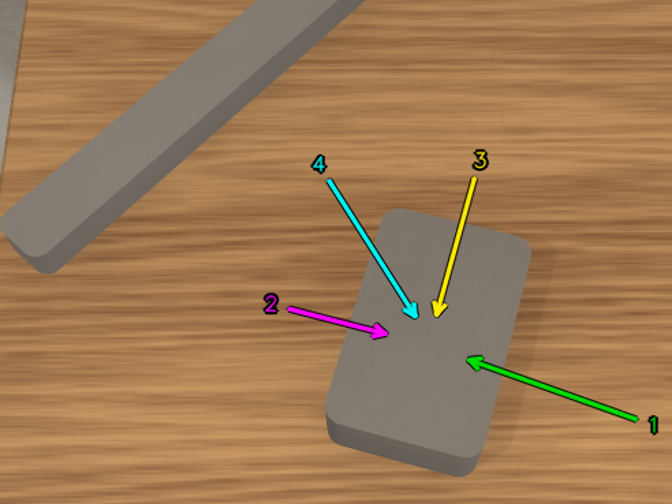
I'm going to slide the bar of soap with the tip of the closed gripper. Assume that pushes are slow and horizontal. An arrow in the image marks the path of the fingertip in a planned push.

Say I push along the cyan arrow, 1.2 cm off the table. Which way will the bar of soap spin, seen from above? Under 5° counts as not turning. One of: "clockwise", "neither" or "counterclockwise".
clockwise
